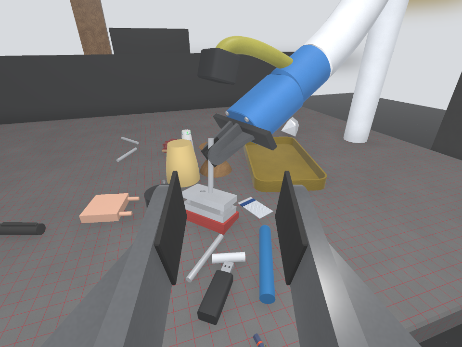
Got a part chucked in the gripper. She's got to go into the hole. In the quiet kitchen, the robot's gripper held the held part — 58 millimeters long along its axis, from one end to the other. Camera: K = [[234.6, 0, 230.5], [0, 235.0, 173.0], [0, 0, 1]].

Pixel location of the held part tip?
[210, 192]

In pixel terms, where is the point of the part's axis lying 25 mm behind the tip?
[210, 170]

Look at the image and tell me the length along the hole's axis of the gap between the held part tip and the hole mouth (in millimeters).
7.4

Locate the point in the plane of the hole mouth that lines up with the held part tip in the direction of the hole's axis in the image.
[210, 198]

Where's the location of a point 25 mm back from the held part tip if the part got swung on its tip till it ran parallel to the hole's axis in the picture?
[211, 169]

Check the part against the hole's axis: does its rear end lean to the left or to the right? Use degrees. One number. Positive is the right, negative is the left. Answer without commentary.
-1

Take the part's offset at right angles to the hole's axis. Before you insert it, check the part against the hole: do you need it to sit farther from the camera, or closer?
Farther

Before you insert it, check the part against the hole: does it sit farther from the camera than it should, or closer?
Closer

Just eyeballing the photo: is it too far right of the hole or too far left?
It's too far right.

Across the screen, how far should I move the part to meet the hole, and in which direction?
8.5 mm to the left
